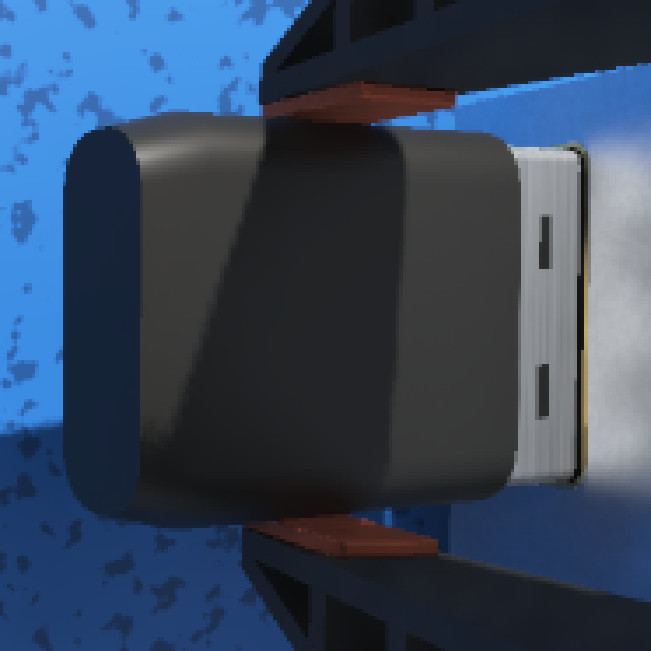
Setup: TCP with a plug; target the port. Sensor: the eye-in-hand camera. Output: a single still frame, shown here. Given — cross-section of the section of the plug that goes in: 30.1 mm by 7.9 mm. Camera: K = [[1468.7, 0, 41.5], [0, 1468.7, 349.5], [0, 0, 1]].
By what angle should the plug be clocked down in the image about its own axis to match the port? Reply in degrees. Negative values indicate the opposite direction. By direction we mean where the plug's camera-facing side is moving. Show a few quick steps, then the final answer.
Across its leading end, its midline runs from (542, 478) to (547, 152)
Matched to the port, that would run from (546, 478) to (543, 152)
So it's rolled about 2° down in the image
Answer: -2
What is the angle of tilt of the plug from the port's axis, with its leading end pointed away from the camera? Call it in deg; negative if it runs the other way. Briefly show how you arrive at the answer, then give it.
If it were straight, the plug would be seen about 48° from end-on
It's seen about 42° from end-on
Its rear end leans 48 - 42 = 6° closer to the camera, so its leading end points farther from the camera
Answer: 6
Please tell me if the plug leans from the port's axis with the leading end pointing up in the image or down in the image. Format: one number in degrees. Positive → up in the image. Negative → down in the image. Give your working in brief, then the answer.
Leading end at (545, 315)
30 mm back along its center line: (288, 319)
If it were straight, that would be at (266, 309)
The difference has a component of 9.1 px down in the image
At about 12.01 px/mm, that's 9.1 / 12.01 = 0.8 mm
Its rear end leans asin(0.8 / 30) = 2° that way, so its leading end points up in the image
Answer: 2
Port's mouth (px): (551, 316)
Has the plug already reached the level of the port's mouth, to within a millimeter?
Yes
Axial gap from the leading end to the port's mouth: 0.9 mm
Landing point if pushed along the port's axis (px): (552, 316)
